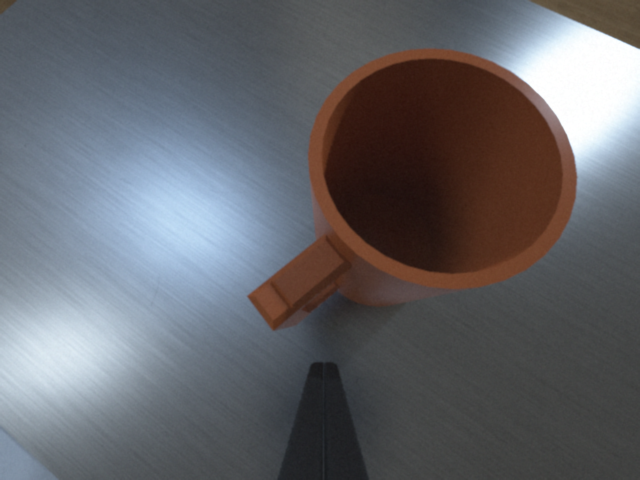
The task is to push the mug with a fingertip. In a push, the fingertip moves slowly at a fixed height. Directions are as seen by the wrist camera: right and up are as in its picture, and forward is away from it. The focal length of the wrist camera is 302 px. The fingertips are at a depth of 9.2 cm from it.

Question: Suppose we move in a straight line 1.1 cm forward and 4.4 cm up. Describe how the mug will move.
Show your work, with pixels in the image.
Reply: The push goes from (323, 369) to (322, 226).
In the image, it goes mostly up.
The center of mass is at (381, 231). Projected to the push's height, it's at (396, 209).
The push's line passes left of the center of mass.
Pushing up, left of the center of mass, turns it clockwise.
Answer: It slides, and turns clockwise by about 25° (seen from above).
